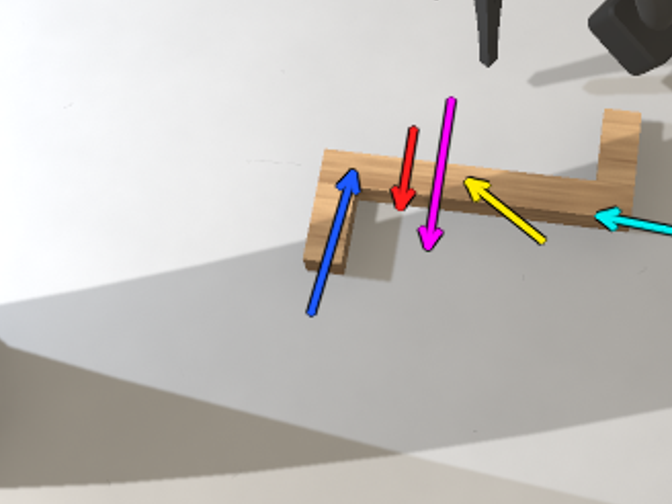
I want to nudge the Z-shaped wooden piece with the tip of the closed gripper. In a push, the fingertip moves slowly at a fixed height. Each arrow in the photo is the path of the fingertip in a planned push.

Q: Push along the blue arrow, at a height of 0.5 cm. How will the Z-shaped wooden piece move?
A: It slides, and turns clockwise by about 25° (seen from above).
